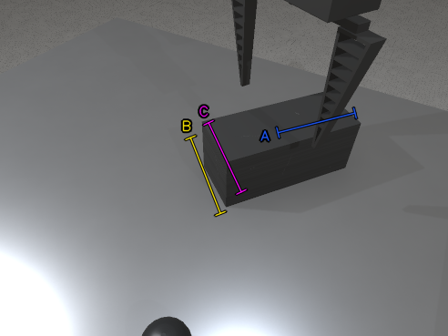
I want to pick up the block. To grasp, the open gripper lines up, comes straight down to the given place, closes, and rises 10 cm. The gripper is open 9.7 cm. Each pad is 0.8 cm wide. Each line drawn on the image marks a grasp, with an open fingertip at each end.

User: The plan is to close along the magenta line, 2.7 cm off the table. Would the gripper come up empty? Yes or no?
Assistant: No
